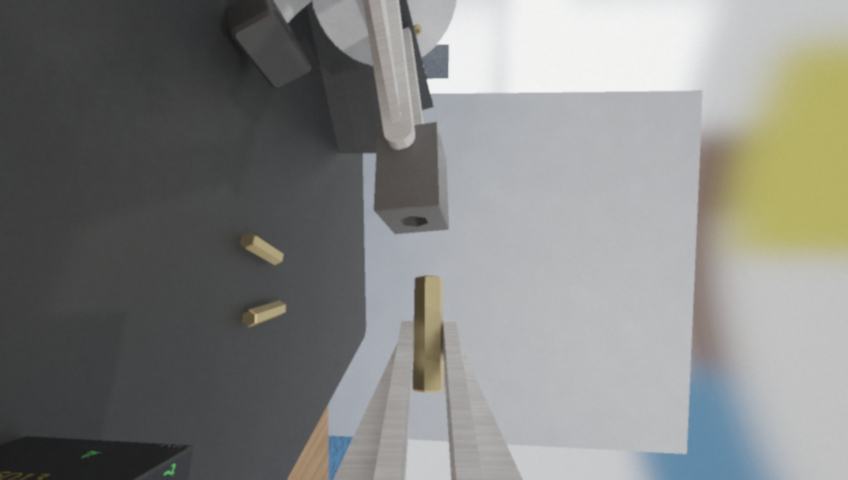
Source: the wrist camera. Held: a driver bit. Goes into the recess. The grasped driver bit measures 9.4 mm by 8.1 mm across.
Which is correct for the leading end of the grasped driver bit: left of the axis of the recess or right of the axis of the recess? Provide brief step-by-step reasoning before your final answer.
Tip at [428, 277], recess at [414, 221]
Gap along the axis ≈ 18.2 mm
Pushed straight in, it lands at [427, 224]
Its miss has a component of 13.7 px right
Scale that way ≈ 3.02 px/mm
Offset = 13.7 / 3.02 = 4.5 mm
=> Right
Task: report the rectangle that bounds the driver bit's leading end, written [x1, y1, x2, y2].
[416, 275, 440, 280]
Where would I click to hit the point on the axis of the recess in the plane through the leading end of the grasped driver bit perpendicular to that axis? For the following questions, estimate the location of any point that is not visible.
[414, 276]
